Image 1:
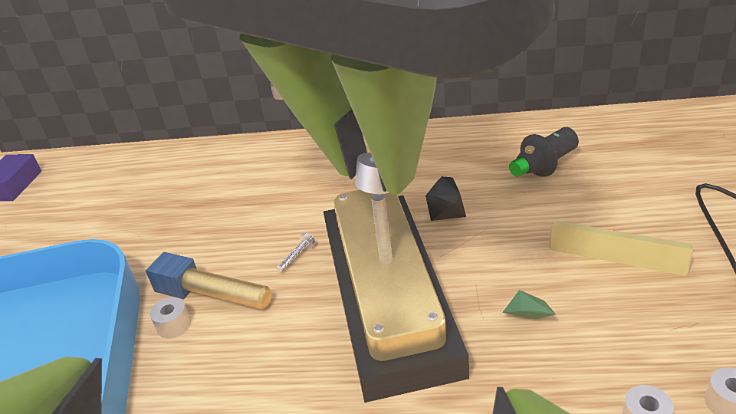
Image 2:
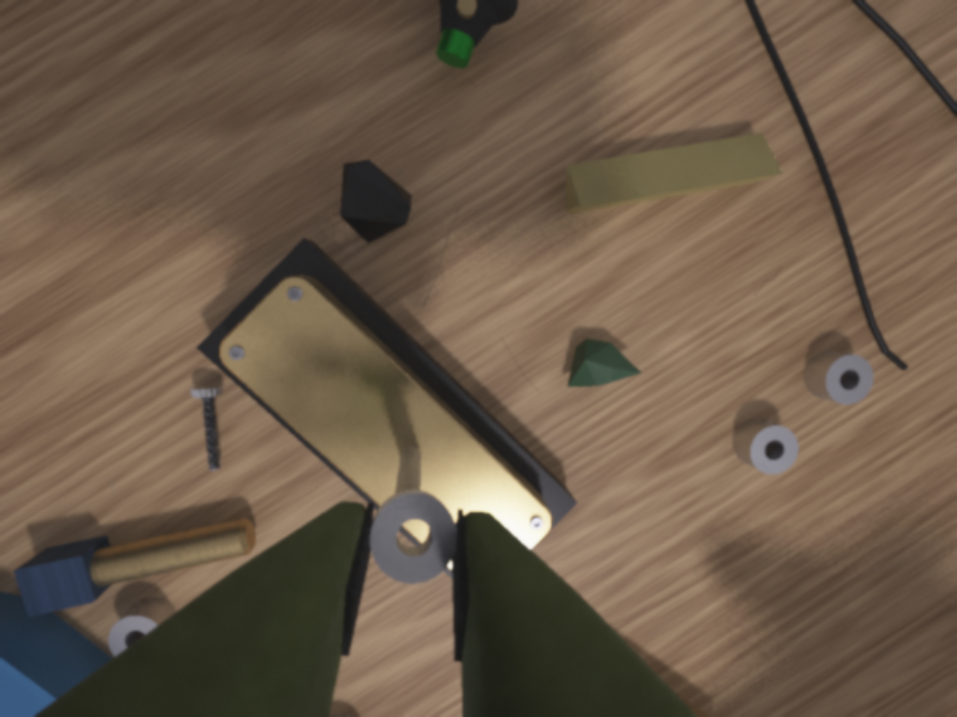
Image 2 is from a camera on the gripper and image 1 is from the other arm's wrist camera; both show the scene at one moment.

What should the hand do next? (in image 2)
Swing the grasped collar's rear end 2° left and 16° away from the camera, pivoting on its leading end. Shift the grasped collar 2 mm left and 3 mm towards the camera. Then push it straight on.
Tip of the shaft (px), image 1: (378, 196)
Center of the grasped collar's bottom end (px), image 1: (374, 185)
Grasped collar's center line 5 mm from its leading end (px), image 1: (376, 175)
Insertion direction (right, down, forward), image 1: [0.11, 0.80, 0.60]
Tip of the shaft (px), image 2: (406, 502)
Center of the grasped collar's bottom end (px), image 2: (412, 529)
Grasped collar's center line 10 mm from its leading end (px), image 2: (413, 536)
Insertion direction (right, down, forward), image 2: [-0.08, -0.12, 0.99]
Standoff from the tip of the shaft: 8 mm
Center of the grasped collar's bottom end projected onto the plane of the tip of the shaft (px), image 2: (412, 515)
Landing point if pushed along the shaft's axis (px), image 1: (376, 201)

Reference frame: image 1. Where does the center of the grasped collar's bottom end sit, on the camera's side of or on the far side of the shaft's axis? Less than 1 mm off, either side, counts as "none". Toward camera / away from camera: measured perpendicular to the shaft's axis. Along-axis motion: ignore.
Camera's side
